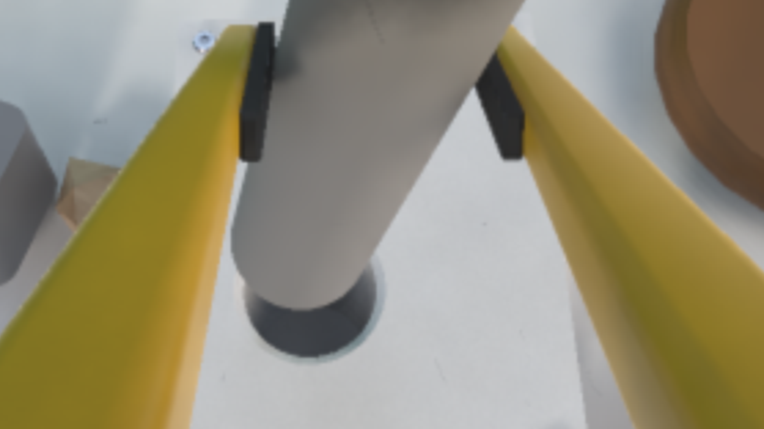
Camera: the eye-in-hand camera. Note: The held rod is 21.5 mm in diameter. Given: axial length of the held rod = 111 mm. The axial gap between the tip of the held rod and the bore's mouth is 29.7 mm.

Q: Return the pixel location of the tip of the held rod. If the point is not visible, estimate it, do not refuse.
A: (298, 242)
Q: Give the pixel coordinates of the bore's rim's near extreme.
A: (313, 355)
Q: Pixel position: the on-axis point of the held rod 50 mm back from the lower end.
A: (353, 109)
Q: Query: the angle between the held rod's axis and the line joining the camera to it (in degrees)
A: 20 degrees
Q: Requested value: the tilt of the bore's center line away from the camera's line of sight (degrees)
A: 17 degrees
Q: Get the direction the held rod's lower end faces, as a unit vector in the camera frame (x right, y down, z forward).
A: [-0.18, 0.50, 0.85]
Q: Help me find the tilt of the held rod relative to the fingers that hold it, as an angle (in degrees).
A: 45 degrees
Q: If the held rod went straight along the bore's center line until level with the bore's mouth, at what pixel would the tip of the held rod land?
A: (302, 299)
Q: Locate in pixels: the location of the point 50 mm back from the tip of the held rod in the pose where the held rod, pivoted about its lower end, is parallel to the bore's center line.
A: (290, 100)
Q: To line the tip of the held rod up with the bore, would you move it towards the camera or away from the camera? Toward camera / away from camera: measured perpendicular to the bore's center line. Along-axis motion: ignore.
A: Away
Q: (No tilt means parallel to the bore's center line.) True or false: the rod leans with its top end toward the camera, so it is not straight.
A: True
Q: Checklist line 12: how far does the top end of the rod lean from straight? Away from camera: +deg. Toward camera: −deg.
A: -2°
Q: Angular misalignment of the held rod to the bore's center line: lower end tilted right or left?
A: Left
